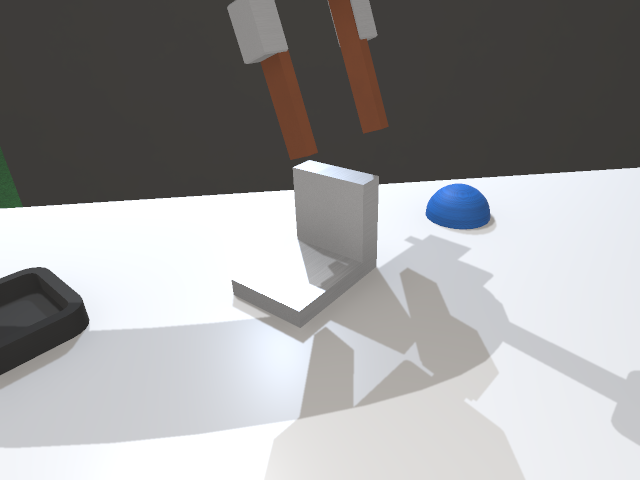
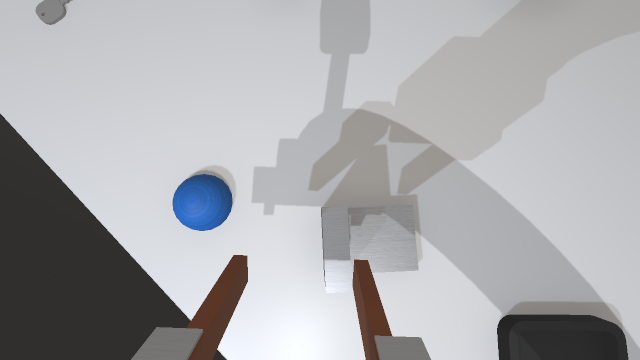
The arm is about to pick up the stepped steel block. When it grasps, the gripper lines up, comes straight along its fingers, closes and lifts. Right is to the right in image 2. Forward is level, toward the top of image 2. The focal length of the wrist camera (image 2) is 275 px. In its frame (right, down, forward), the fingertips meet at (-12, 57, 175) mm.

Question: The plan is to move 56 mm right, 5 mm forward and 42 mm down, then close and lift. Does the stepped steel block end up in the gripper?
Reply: No.

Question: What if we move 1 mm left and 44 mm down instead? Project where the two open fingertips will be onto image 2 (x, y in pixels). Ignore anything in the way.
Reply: (260, 257) and (345, 261)

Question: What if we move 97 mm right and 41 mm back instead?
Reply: (403, 336) and (511, 340)
